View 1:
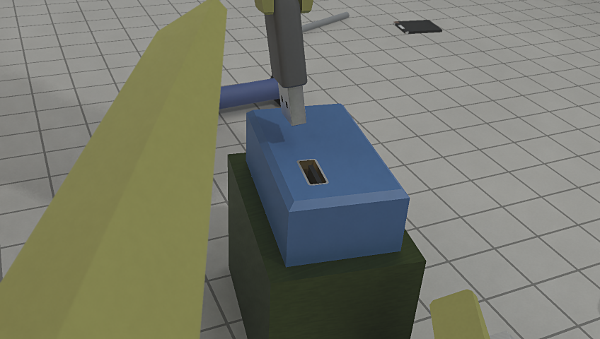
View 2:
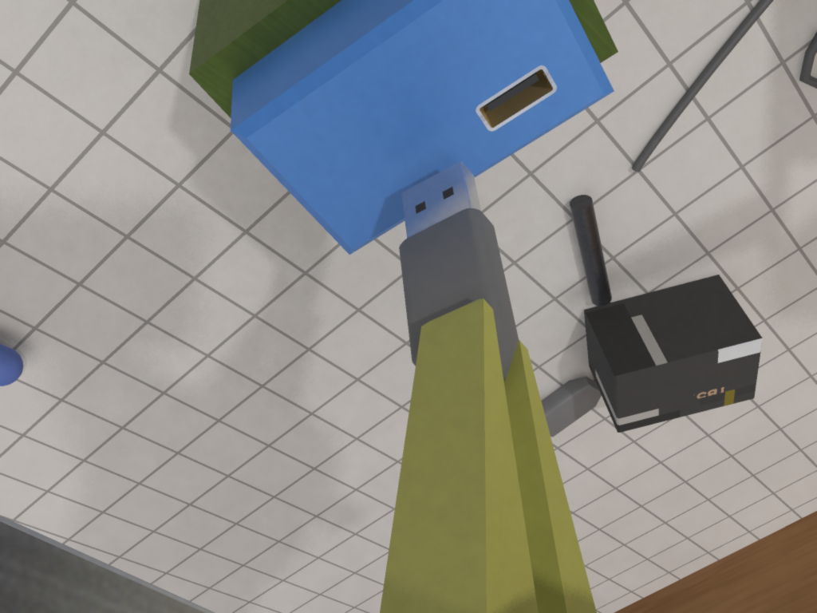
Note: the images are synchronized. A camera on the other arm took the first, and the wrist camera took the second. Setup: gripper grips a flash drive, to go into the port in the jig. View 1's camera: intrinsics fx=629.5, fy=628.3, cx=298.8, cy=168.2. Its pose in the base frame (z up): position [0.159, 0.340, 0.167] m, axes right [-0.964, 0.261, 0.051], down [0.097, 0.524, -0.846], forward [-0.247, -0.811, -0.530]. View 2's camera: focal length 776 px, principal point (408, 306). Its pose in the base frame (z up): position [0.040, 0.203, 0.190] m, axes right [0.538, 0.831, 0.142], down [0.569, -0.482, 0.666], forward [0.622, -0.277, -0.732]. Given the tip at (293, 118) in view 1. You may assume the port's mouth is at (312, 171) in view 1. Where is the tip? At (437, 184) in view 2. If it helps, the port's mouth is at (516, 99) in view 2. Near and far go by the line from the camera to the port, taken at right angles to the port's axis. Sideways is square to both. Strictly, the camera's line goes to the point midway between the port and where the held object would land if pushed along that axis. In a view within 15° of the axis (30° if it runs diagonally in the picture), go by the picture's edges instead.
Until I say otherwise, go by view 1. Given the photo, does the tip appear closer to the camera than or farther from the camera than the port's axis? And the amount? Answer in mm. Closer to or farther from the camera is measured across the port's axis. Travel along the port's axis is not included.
farther, 17 mm

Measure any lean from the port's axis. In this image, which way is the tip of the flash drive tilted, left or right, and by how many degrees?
Right, 9.0 degrees

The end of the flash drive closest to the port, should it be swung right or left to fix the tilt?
It should be swung left.

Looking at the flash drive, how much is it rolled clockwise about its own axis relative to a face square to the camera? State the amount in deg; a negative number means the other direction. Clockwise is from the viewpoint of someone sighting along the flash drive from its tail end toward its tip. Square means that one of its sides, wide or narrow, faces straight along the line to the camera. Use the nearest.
-13.2

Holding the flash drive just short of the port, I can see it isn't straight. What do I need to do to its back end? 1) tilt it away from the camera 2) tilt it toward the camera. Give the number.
2

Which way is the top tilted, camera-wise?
Away from the camera.
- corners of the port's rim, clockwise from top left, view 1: (298, 161), (314, 159), (326, 182), (310, 184)
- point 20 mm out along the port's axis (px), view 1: (317, 107)
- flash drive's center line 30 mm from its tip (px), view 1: (282, 17)
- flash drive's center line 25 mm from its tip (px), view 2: (456, 299)
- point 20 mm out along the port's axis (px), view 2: (548, 161)
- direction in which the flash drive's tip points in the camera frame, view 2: [-0.09, -0.79, 0.61]
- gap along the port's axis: 8 mm
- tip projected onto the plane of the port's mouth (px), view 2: (429, 160)
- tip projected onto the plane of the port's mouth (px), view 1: (292, 140)

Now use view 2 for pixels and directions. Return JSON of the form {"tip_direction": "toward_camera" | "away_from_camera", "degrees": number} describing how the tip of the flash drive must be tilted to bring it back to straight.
{"tip_direction": "away_from_camera", "degrees": 8.3}

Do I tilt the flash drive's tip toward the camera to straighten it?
No.
